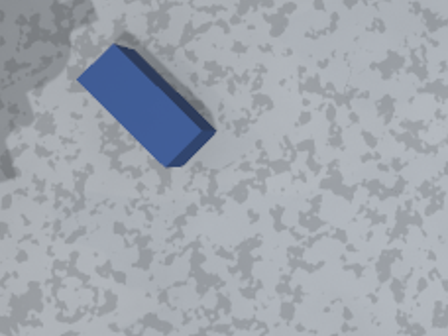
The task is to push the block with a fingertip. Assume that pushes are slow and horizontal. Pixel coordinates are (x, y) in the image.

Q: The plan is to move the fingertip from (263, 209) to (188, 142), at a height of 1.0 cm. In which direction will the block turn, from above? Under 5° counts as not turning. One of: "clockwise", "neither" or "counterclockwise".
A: neither
